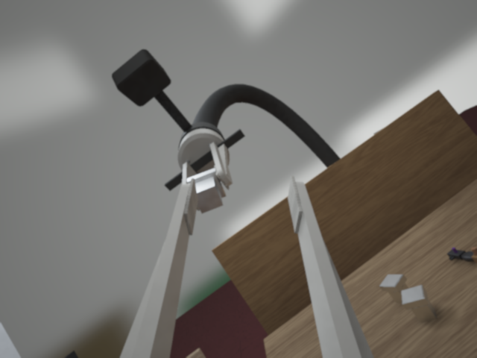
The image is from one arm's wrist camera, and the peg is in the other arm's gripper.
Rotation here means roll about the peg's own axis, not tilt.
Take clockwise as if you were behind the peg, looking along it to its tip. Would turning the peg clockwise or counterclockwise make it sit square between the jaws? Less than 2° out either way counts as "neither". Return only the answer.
Clockwise

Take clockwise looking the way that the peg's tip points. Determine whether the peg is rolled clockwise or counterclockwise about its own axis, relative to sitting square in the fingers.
Counterclockwise
